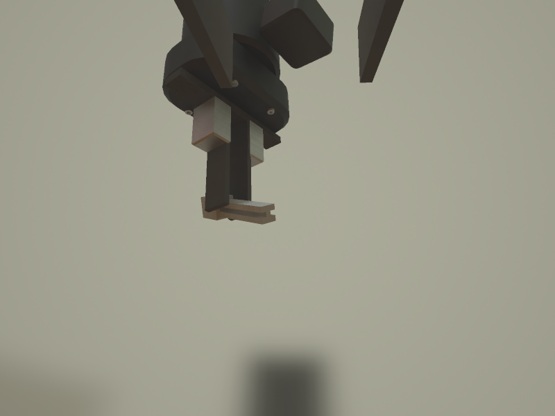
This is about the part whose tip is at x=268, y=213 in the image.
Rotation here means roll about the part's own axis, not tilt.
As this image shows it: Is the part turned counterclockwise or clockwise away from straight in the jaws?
Counterclockwise
